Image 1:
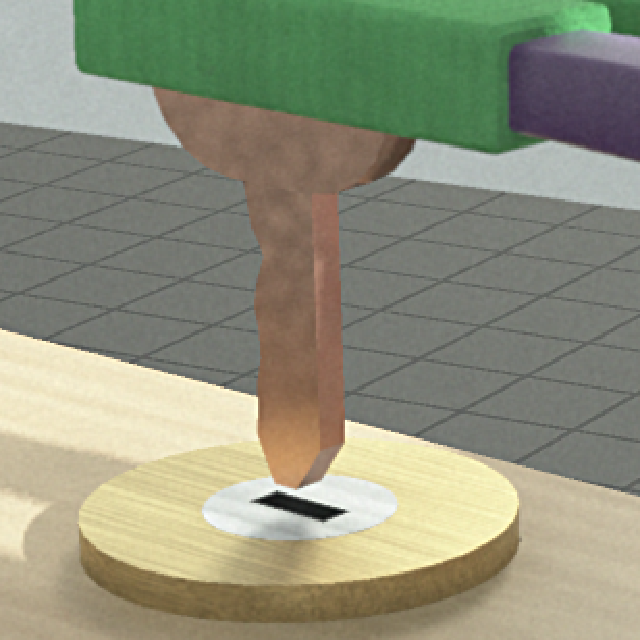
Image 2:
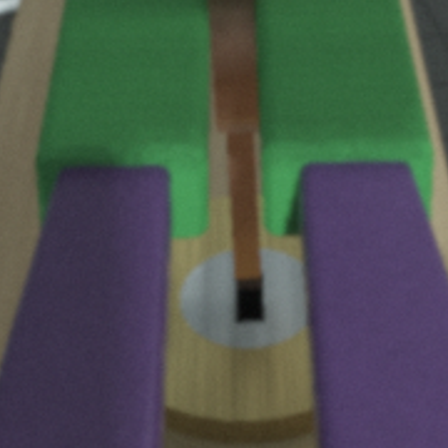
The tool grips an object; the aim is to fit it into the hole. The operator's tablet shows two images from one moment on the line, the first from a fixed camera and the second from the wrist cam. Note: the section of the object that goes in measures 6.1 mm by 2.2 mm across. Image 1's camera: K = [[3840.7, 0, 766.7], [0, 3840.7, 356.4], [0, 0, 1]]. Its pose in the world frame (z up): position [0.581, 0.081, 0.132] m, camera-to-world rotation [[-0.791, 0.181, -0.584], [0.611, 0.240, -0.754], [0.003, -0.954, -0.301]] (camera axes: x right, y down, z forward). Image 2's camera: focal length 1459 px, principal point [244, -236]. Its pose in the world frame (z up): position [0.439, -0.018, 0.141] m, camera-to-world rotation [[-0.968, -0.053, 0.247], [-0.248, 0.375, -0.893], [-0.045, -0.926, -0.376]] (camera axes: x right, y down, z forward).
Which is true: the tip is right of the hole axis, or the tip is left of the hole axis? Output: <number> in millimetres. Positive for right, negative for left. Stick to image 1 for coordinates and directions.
0.0
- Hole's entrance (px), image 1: [300, 507]
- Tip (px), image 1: [298, 482]
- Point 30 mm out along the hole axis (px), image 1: [283, 33]
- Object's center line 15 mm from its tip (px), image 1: [289, 249]
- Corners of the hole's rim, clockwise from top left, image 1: [248, 501], [277, 491], [351, 512], [323, 523]
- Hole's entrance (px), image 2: [249, 296]
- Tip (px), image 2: [248, 281]
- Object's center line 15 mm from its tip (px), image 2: [240, 136]
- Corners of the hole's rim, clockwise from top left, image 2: [234, 271], [263, 270], [265, 322], [235, 323]
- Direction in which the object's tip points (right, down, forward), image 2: [0.04, 0.93, 0.37]
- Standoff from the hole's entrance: 1.6 mm
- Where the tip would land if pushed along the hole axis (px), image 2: [249, 295]
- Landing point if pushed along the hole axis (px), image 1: [299, 506]
